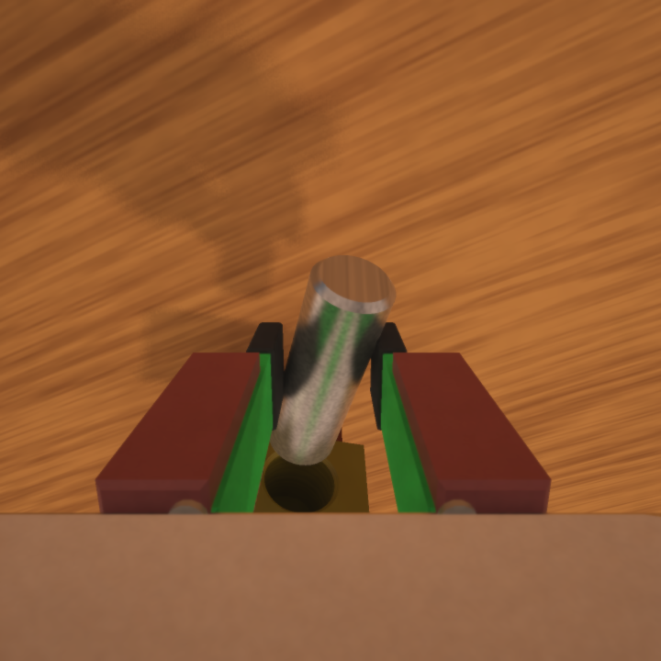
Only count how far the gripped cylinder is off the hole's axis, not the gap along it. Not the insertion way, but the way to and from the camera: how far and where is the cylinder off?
2.2 mm too far from the camera
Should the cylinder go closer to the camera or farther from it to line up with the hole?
Closer
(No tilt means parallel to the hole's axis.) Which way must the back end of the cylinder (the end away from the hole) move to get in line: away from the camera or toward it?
Away from the camera
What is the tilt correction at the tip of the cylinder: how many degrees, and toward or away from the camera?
5° toward the camera
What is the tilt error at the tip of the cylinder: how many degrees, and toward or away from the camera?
5° away from the camera
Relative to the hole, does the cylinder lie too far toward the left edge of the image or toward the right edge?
It lies too far toward the left edge.
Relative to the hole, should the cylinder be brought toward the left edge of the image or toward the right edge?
It should be brought toward the right edge.
